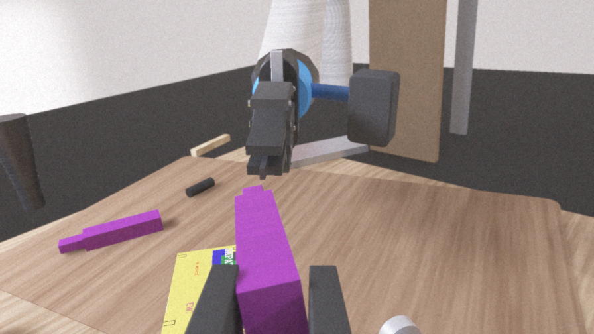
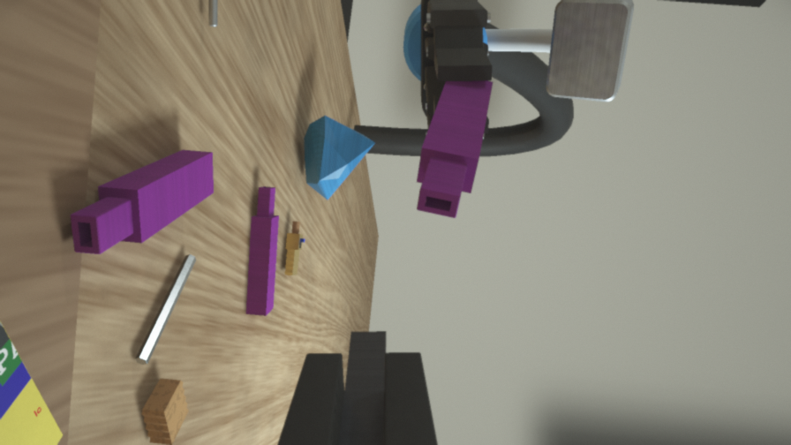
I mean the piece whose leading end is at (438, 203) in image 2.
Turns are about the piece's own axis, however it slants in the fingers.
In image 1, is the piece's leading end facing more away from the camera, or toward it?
Away
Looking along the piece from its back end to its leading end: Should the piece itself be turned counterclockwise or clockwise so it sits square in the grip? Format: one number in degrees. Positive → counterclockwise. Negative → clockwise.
-9
